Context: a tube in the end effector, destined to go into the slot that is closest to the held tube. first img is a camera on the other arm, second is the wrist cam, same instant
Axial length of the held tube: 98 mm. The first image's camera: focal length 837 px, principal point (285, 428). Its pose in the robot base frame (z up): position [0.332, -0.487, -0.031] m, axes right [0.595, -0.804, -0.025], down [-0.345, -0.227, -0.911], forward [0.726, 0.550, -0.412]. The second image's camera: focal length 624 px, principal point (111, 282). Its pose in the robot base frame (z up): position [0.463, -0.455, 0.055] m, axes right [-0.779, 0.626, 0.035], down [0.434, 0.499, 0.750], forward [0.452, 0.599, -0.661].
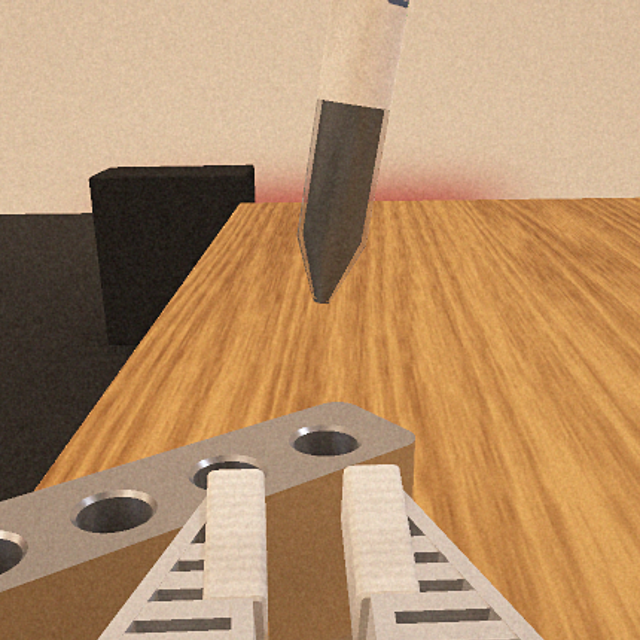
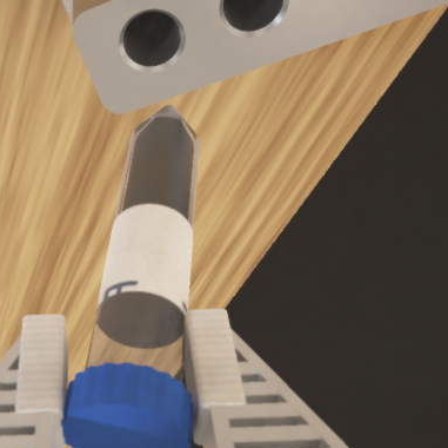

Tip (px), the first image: (321, 301)
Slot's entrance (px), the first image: (325, 439)
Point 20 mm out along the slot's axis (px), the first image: (325, 373)
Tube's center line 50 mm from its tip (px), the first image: (354, 97)
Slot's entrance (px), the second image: (152, 42)
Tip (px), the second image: (169, 111)
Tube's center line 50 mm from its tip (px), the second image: (151, 240)
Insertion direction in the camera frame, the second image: [-0.03, -0.75, 0.66]
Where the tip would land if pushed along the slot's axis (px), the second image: (156, 38)
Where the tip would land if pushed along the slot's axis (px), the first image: (322, 442)

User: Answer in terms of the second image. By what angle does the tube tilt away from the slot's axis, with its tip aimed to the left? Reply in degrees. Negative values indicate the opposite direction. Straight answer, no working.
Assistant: -10

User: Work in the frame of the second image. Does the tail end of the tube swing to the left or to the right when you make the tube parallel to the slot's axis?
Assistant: Right

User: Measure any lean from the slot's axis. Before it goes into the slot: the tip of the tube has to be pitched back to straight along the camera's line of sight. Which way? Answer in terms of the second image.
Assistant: Toward the lens

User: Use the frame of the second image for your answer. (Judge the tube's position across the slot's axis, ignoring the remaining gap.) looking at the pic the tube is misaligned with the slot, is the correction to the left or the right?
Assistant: to the left

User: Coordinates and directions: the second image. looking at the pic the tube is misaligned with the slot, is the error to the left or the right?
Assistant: to the right

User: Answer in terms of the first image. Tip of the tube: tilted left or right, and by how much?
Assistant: Left by 10°

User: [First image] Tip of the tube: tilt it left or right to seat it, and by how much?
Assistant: Right by 10°

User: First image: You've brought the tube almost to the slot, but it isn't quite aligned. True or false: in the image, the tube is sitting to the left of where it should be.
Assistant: True

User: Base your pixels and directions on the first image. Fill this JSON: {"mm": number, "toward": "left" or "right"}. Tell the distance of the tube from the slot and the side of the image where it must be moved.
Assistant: {"mm": 1.0, "toward": "right"}
